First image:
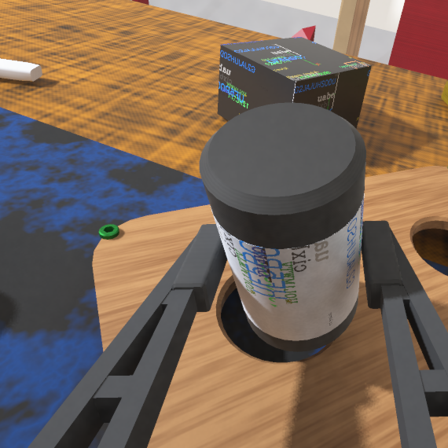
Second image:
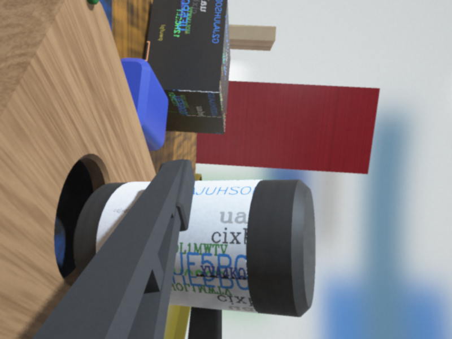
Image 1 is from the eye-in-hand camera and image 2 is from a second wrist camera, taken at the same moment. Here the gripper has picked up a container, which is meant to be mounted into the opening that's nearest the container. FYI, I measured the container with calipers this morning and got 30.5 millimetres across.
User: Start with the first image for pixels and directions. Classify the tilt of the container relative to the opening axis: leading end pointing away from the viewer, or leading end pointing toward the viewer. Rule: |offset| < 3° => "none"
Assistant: Away
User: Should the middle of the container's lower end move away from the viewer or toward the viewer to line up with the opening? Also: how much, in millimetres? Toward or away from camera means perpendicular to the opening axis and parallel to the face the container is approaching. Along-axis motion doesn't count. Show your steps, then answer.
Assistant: The first image: leading end at (302, 298), opening at (281, 304)
The second image: leading end at (107, 238), opening at (88, 218)
Let g be the gap along the axis, d the offset away from the first image's camera, and s the offset to the right in the first image
s ≈ 5.2 mm
In the first image it looks 2.5 mm out along the axis: 0.64 g + 0.77 d - 0.03 s = 2.5
In the second image it looks 5.6 mm out along the axis: 0.92 g + 0.33 d + 0.2 s = 5.6
Solving: g = 5.3 mm, d = -1.0 mm
=> 1.0 mm away
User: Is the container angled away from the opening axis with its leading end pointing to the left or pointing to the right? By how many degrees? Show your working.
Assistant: Leading end at (302, 298)
50 mm back along its center line: (284, 161)
If it were straight, that would be at (336, 136)
The difference has a component of 45.1 px to the left
At about 5.04 px/mm, that's 45.1 / 5.04 = 8.9 mm
Its tail end leans asin(8.9 / 50) = 10° that way, so its leading end points to the right
=> 10° right
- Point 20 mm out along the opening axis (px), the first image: (290, 252)
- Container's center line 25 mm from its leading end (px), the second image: (191, 241)
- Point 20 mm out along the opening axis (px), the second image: (161, 224)
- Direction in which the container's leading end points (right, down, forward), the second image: [-0.95, 0.02, 0.32]
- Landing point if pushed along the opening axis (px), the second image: (88, 236)
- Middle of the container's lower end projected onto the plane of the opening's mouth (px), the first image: (299, 310)
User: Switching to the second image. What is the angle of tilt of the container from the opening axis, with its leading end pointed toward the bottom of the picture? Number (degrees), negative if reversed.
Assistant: 2
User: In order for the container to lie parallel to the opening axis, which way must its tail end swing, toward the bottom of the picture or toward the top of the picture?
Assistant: Down
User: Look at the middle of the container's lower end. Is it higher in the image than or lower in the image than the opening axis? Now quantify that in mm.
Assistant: 4.9 mm lower
